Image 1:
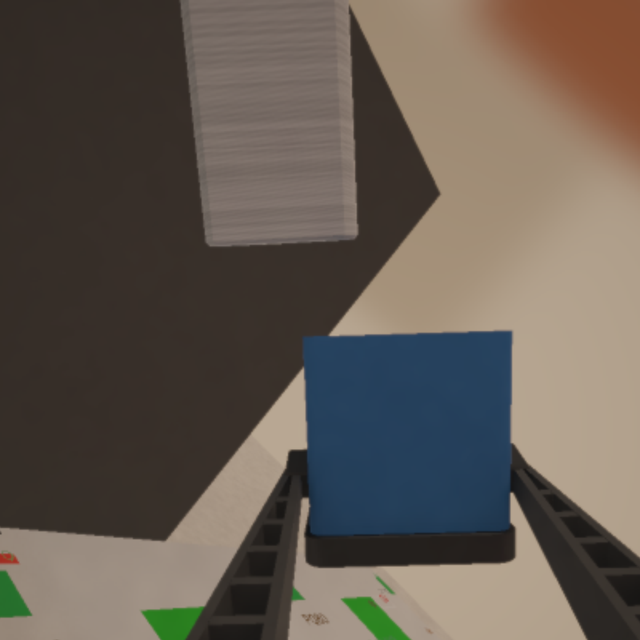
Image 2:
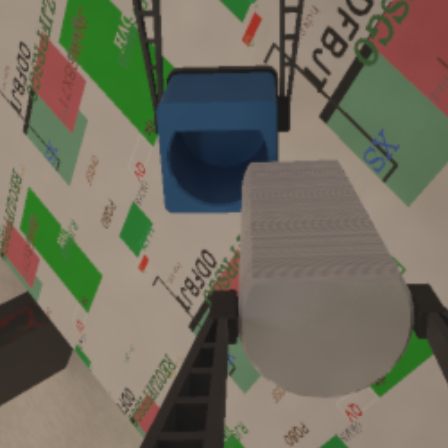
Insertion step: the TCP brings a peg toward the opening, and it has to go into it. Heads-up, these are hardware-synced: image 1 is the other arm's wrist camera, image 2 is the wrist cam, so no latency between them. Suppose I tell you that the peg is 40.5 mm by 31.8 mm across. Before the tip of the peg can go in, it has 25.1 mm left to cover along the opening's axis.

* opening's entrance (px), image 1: (399, 333)
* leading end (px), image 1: (282, 242)
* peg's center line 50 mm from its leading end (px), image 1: (267, 30)
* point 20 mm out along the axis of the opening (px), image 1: (397, 257)
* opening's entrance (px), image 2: (218, 159)
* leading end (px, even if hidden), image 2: (293, 189)
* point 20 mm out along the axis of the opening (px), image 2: (215, 177)
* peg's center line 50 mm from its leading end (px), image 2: (303, 229)
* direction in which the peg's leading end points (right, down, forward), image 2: [0.02, -0.37, 0.93]
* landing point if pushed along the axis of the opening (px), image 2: (291, 166)
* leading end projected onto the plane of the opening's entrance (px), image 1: (286, 337)

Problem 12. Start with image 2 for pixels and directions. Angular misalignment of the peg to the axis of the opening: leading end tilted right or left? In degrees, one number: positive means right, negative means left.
-1

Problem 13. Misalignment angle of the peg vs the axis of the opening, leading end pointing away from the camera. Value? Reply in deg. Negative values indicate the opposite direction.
8

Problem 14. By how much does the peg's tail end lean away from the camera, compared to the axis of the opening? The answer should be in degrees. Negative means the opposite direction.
-8

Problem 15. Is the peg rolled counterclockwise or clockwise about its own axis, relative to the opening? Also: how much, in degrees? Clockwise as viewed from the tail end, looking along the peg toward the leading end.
counterclockwise, 1°

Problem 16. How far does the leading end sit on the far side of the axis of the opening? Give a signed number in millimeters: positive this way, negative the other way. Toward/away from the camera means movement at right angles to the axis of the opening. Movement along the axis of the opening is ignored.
2.4

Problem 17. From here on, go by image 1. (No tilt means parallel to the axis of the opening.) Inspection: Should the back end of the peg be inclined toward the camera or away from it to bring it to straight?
The back end should be inclined 8° away from the camera.

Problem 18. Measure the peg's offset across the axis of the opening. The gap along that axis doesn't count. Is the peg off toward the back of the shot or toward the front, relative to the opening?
Toward the back

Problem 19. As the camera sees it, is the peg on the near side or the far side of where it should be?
the far side
